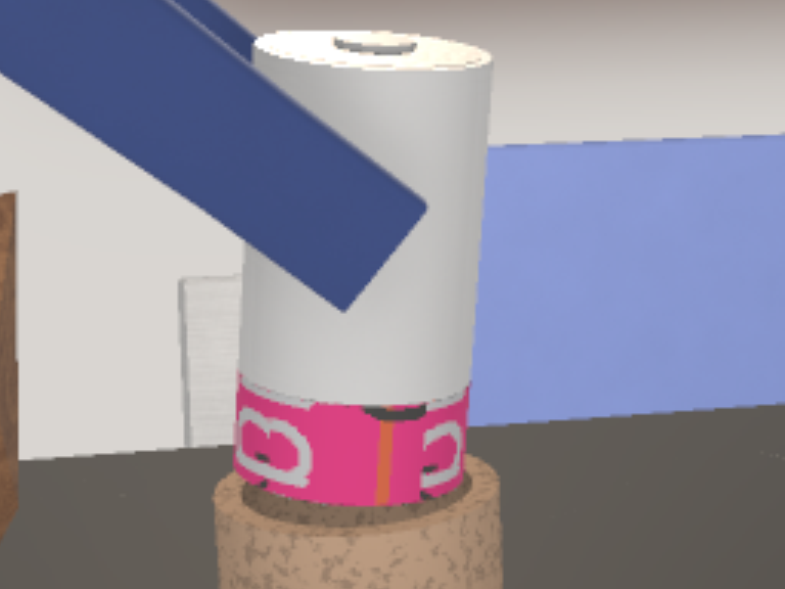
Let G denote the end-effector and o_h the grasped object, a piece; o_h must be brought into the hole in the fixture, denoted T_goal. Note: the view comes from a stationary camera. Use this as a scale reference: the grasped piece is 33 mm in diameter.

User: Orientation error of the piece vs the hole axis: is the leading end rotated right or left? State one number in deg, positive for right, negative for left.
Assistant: -6
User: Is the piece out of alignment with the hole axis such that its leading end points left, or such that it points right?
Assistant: Left
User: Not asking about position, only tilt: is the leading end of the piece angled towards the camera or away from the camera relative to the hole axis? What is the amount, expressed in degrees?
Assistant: 1° towards
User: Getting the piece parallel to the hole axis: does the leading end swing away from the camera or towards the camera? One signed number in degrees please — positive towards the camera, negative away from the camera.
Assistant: -1
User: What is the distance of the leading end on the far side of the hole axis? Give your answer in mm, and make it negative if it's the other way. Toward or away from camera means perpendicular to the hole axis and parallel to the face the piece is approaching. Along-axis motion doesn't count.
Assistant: -2.9
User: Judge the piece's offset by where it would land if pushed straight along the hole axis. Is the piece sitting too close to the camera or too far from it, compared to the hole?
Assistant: Too close
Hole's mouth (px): (356,486)
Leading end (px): (348,470)
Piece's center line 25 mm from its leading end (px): (358,301)
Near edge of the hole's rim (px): (358,526)
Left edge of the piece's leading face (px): (233,464)
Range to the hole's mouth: 37.8 cm
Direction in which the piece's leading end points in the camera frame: [-0.07, 0.96, 0.26]
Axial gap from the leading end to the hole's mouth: 3.6 mm
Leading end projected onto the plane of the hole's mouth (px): (349,493)
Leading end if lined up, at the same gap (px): (355,463)
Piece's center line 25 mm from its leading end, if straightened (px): (339,302)
